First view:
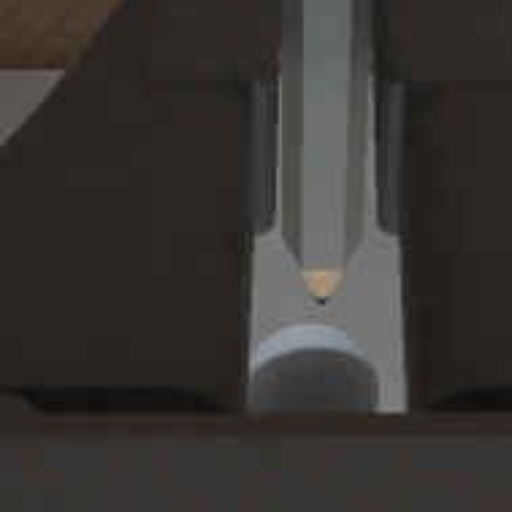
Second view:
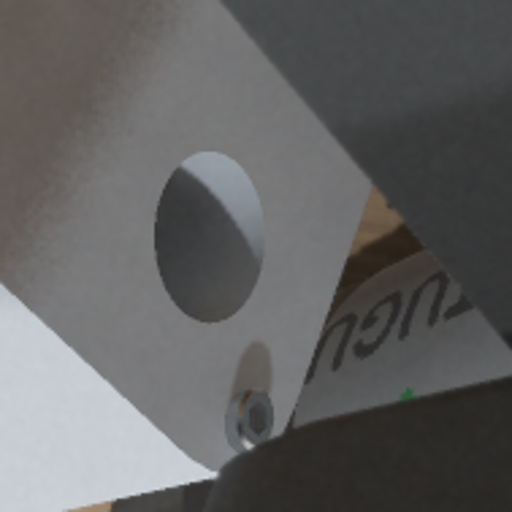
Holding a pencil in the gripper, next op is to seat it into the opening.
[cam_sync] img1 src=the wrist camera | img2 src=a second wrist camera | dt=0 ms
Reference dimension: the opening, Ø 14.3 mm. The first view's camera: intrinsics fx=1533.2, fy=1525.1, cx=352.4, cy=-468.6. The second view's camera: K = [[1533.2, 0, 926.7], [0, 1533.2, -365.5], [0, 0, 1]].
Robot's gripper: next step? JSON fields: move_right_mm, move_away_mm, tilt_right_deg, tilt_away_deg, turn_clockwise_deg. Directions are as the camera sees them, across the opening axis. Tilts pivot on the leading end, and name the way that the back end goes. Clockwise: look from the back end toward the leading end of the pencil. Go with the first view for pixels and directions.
{"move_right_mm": -0.9, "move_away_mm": 0.7, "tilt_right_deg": 0, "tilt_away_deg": 0, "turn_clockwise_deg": 0}

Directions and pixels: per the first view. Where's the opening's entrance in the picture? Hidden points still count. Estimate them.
(310, 390)

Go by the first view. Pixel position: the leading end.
(321, 301)

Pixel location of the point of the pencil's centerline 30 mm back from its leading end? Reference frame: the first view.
(325, 101)

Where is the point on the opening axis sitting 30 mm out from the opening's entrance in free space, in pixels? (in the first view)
(314, 214)

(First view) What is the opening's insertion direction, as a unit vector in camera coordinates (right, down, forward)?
[-0.03, 0.85, 0.53]

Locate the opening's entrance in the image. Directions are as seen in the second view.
(212, 235)

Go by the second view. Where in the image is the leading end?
(388, 204)

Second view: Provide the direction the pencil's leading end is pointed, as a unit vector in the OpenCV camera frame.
[-0.94, 0.29, 0.16]

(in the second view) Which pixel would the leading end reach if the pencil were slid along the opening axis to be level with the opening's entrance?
(214, 248)

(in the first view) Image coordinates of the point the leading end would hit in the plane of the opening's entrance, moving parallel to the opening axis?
(318, 397)
